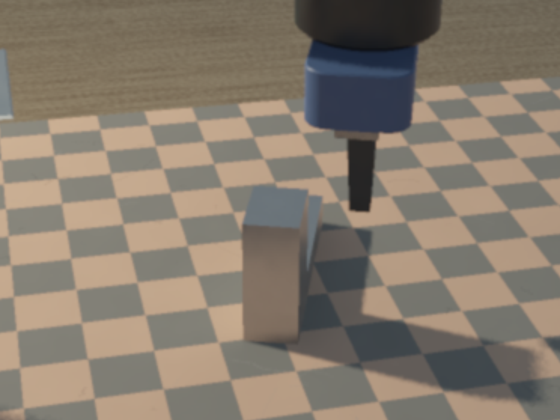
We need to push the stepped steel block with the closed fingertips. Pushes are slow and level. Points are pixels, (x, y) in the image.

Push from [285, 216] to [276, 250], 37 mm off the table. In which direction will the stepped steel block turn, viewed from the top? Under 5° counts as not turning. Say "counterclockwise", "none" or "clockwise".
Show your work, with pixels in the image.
In the image, it goes mostly down.
The center of mass is at [281, 256]. Projected to the push's height, it's at [281, 232].
The push's line passes through the center of mass.
Pushing down, through the center of mass, slides it with almost no turn.
Answer: none
